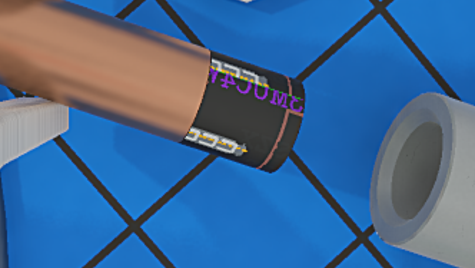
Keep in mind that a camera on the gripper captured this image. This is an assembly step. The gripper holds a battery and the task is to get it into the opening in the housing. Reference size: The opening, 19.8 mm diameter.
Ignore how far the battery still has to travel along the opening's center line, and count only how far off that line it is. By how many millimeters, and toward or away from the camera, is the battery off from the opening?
2.8 mm toward the camera.
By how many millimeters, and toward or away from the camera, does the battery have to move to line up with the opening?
2.8 mm away from the camera.
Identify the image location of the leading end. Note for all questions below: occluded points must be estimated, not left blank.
(285, 126)
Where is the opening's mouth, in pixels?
(408, 166)
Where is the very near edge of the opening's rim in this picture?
(432, 174)
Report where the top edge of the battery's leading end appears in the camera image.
(300, 80)
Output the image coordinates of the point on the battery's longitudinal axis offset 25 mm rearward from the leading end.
(160, 84)
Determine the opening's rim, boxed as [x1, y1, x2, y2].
[382, 118, 436, 216]
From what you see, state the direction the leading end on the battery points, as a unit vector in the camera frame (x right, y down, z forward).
[0.94, 0.32, 0.10]
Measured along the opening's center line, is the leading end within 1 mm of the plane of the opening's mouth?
No
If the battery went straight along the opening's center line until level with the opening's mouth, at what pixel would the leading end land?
(414, 170)
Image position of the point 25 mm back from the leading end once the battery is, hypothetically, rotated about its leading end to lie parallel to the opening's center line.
(160, 84)
